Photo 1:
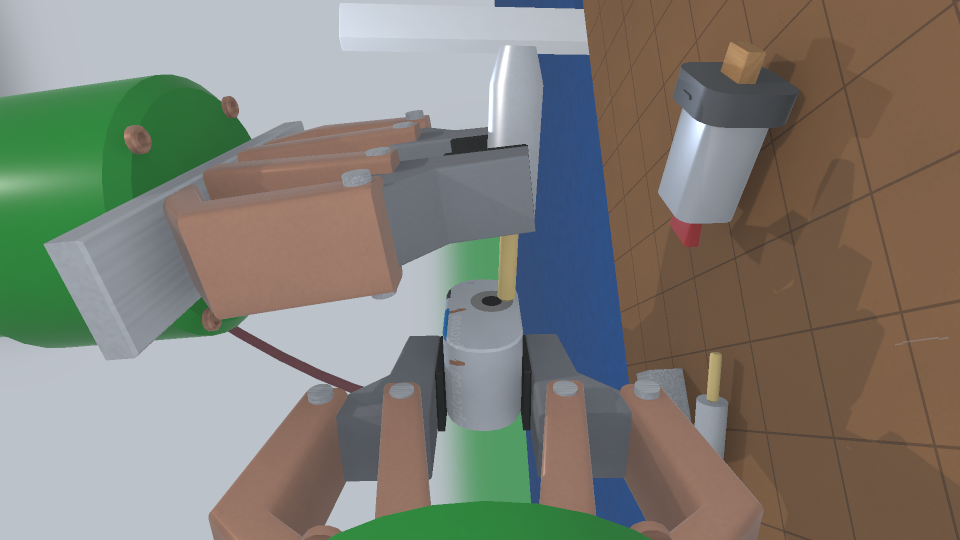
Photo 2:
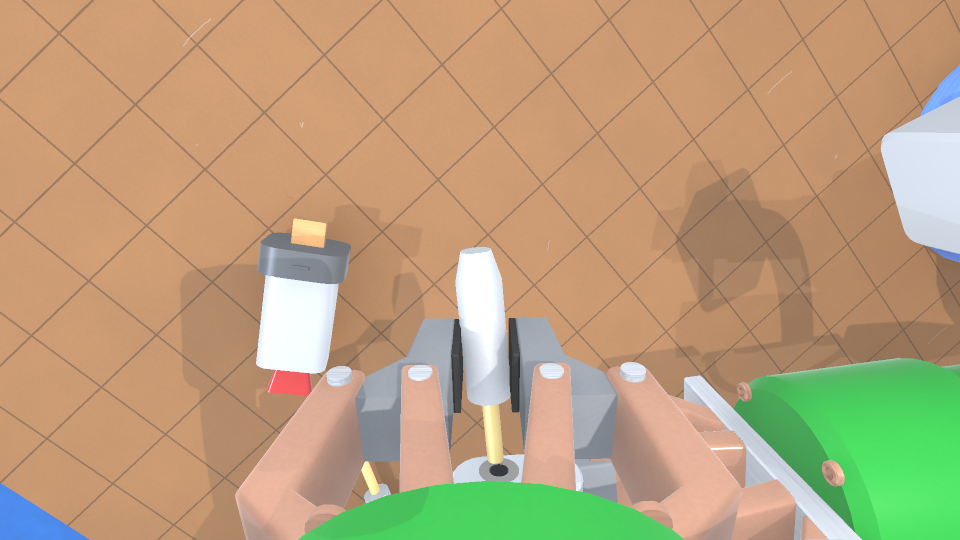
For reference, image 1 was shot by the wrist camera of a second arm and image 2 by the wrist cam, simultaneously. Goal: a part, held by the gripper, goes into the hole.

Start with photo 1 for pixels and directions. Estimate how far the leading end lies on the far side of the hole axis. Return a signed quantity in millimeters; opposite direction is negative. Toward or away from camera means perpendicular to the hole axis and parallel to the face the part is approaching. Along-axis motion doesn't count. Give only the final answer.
0.6

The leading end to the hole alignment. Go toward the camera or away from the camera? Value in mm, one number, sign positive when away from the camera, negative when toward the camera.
-0.6

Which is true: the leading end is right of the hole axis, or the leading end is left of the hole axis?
right

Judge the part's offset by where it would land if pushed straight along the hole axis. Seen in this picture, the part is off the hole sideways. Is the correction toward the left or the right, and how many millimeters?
Toward the left, 3.3 mm

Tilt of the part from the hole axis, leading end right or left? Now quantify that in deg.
left, 2.1 degrees

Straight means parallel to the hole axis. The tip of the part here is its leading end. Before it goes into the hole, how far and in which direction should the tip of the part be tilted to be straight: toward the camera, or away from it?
3.8° away from the camera

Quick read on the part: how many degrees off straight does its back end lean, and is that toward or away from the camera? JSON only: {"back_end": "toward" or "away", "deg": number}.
{"back_end": "away", "deg": 3.8}

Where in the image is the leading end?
(506, 298)

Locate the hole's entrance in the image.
(491, 301)

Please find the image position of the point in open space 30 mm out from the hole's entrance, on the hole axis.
(491, 172)

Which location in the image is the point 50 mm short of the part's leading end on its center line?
(517, 64)

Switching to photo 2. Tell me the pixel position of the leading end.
(495, 460)

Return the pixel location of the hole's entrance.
(498, 470)

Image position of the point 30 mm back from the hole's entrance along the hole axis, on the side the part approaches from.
(497, 356)

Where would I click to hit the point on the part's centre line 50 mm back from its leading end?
(477, 264)

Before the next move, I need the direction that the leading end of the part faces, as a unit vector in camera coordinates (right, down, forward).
[0.09, 0.97, 0.24]

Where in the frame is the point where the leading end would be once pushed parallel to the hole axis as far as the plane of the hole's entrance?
(495, 461)

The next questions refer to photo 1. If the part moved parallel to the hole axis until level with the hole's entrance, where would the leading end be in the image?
(506, 299)
